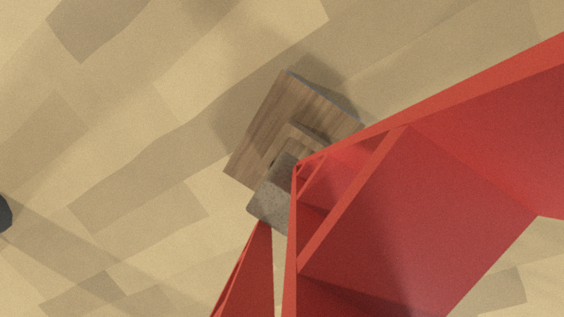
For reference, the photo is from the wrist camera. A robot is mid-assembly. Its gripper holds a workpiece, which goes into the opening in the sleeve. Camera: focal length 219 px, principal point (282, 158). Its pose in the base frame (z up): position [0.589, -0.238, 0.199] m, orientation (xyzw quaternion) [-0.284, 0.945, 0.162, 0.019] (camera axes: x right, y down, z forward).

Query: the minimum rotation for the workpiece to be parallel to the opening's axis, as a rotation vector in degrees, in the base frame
[19, -1, 0]
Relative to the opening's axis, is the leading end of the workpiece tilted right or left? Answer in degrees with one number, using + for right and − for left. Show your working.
Leading end at (292, 178)
20 mm back along its center line: (282, 201)
If it were straight, that would be at (289, 193)
The difference has a component of 5.1 px left
At about 1.94 px/mm, that's 5.1 / 1.94 = 2.6 mm
Its rear end leans asin(2.6 / 20) = 7° that way, so its leading end points right
So: 7
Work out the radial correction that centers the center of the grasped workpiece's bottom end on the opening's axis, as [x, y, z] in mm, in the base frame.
[0.1, -0.2, 0.0]
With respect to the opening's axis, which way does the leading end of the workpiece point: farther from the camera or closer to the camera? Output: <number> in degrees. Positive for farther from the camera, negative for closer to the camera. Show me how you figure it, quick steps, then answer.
Leading end at (292, 178)
20 mm back along its center line: (282, 201)
If it were straight, that would be at (289, 193)
The difference has a component of 10.2 px farther from the camera
At about 1.73 px/mm, that's 10.2 / 1.73 = 5.9 mm
Its rear end leans asin(5.9 / 20) = 17° that way, so its leading end points closer to the camera
So: -17
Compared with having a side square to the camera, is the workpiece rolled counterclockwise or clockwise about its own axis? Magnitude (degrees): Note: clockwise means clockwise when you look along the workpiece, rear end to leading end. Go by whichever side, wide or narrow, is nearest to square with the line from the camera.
12° clockwise
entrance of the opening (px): (295, 163)
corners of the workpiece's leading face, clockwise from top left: (283, 149), (325, 176), (300, 203), (262, 179)
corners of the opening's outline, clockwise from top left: (289, 135), (325, 158), (301, 190), (267, 168)
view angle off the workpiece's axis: 41°
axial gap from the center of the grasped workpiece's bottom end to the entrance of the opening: 25.8 mm
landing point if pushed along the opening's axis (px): (295, 164)
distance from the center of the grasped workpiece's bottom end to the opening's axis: 0.3 mm
